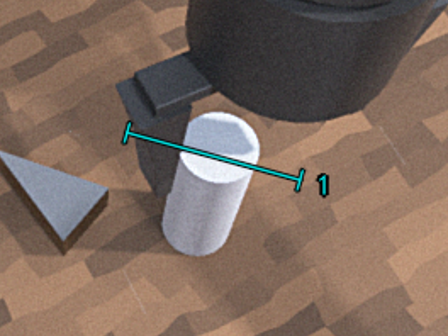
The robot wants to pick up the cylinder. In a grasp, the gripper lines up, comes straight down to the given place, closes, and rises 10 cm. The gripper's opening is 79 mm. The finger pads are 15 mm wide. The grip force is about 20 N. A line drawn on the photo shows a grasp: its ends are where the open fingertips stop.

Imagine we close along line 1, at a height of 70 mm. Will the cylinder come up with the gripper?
Yes
